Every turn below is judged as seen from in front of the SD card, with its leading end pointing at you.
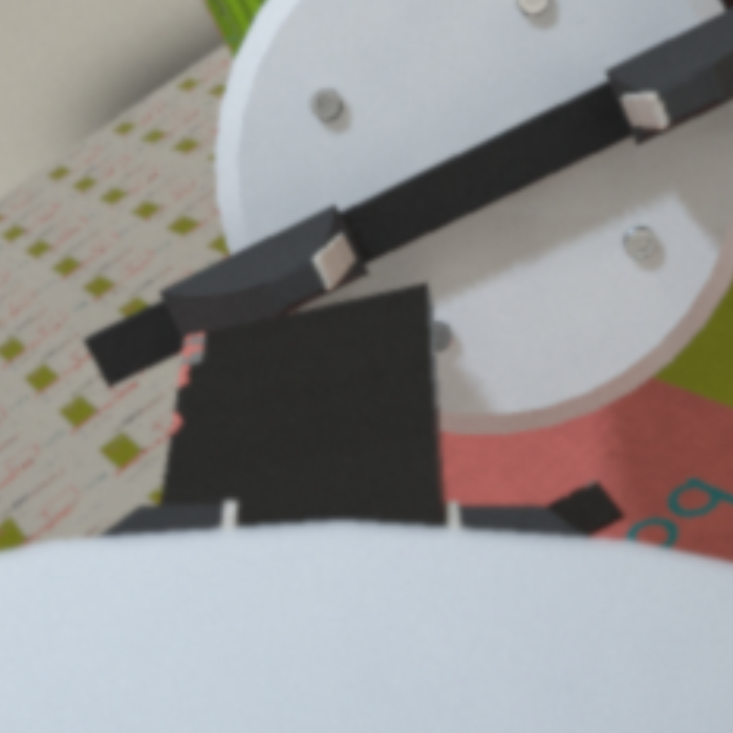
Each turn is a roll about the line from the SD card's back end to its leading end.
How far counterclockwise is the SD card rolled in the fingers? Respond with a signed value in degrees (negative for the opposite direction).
-17
